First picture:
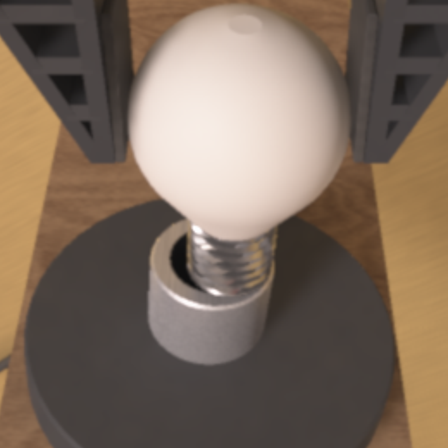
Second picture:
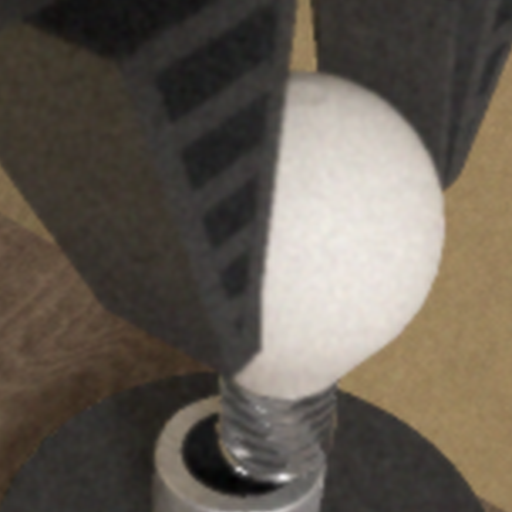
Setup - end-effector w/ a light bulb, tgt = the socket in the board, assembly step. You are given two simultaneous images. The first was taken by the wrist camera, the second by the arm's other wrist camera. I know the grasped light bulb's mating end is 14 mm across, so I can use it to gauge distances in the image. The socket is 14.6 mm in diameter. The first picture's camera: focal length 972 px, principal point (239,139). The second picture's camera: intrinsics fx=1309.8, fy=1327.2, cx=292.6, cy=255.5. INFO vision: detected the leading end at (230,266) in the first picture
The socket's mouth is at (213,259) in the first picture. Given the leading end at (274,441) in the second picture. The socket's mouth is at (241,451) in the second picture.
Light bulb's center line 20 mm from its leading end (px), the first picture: (235,178)
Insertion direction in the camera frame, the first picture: [-0.09, 0.74, 0.66]
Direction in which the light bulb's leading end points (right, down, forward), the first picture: [-0.05, 0.75, 0.66]
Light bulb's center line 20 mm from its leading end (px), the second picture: (285,313)
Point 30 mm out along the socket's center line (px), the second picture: (262,248)
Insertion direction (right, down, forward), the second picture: [-0.10, 0.80, 0.59]
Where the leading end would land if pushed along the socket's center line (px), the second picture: (273,451)
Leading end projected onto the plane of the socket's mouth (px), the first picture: (229,272)
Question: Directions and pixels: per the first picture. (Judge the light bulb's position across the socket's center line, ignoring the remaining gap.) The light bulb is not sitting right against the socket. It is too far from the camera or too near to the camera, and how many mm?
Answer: Too near to the camera, by 2.6 mm.
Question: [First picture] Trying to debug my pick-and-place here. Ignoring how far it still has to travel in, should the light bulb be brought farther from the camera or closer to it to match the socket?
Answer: Farther
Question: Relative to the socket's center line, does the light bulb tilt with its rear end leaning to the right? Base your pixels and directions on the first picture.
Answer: No
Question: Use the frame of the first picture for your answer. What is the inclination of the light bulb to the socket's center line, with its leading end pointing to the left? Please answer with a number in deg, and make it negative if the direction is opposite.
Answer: -2
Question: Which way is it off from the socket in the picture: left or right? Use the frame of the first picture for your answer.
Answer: Right
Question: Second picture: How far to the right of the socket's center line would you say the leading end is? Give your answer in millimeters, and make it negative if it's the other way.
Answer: 3.8
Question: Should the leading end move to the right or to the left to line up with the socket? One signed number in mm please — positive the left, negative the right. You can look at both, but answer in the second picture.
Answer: 3.8
